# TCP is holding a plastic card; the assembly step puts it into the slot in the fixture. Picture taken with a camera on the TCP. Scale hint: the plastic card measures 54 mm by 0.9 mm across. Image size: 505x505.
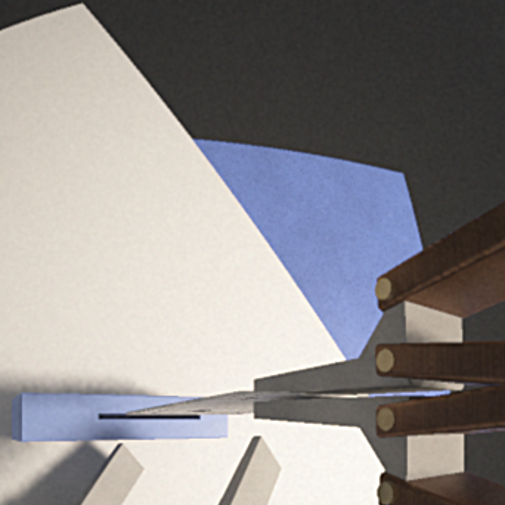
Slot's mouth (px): (151,416)
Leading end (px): (186,413)
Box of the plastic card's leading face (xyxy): [129, 411, 238, 414]
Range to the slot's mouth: 24.2 cm
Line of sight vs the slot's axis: 21.3°
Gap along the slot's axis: 44.6 mm
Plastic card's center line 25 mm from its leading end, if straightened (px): (215,411)
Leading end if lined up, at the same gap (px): (189,413)
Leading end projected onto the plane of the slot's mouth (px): (149,416)
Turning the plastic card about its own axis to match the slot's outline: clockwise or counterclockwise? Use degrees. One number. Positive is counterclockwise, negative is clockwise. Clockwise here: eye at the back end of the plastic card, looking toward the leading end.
0.0
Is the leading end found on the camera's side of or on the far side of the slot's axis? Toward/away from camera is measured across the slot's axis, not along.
Camera's side
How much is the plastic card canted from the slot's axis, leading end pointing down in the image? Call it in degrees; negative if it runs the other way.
+1.4
